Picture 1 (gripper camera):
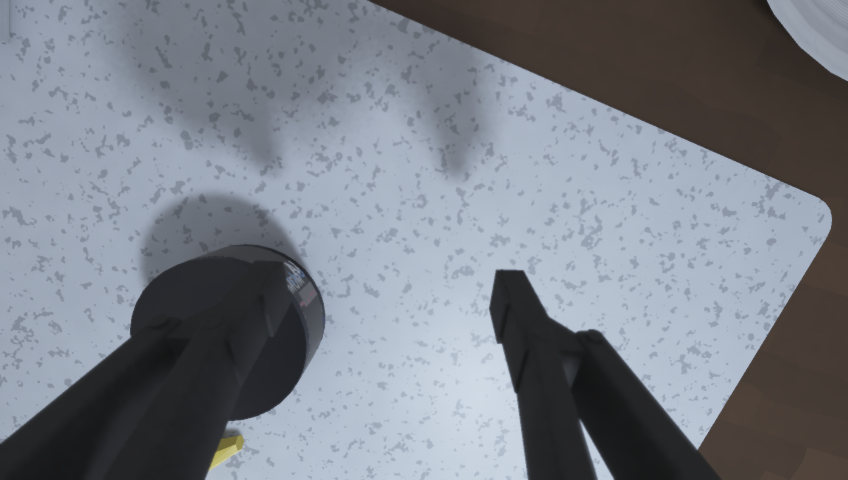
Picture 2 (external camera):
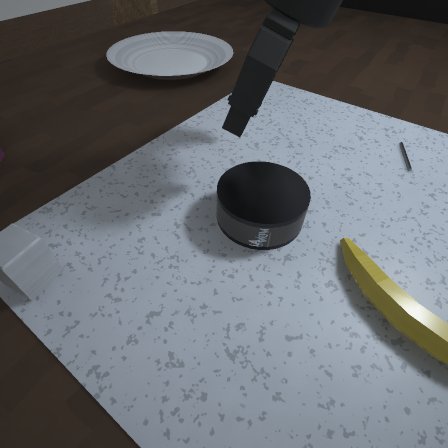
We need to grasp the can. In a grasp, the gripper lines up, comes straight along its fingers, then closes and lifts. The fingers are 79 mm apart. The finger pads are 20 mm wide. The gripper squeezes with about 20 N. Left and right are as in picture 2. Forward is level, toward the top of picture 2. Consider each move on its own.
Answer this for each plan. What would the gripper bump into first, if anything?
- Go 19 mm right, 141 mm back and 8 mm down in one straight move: Nothing
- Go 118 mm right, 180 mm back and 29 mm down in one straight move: Nothing
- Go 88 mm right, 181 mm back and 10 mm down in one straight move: Nothing
